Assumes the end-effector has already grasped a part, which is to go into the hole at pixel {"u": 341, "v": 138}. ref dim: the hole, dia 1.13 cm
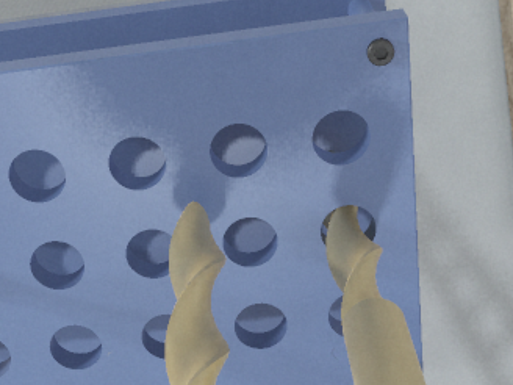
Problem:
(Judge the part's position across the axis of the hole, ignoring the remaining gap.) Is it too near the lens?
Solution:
No

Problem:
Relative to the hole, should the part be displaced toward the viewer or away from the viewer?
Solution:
Toward the viewer

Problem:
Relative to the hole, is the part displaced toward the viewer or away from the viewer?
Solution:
Away from the viewer

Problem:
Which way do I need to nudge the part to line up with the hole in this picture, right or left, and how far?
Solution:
Right, 29.8 mm

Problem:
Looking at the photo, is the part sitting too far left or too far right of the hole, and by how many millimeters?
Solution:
Too far left, 29.8 mm

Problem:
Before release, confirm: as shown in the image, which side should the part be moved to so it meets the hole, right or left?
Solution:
Right

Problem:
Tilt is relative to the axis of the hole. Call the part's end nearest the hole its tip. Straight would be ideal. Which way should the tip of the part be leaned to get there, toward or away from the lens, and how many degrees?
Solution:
Away from the lens, 6.3°

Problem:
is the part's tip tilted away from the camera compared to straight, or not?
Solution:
no
